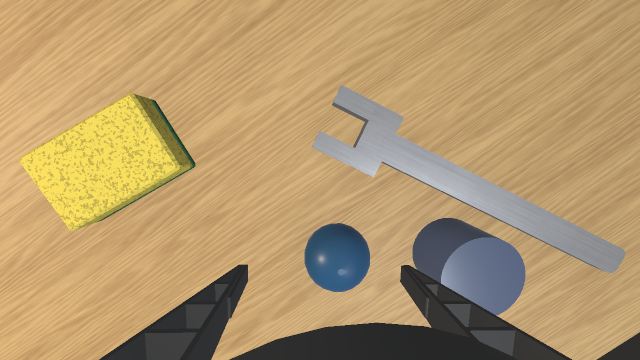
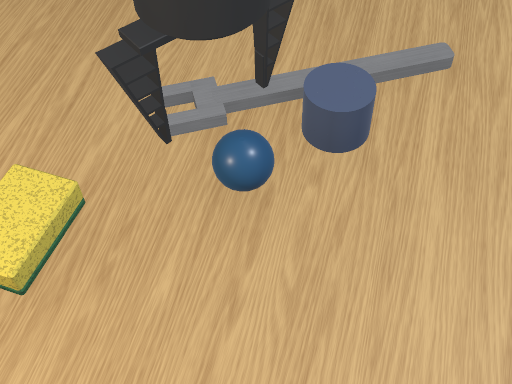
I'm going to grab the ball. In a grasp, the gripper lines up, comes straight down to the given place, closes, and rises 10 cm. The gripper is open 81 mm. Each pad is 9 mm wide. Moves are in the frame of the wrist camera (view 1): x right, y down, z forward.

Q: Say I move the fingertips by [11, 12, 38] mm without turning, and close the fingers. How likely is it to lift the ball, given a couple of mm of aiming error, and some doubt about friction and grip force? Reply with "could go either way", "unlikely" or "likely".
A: unlikely
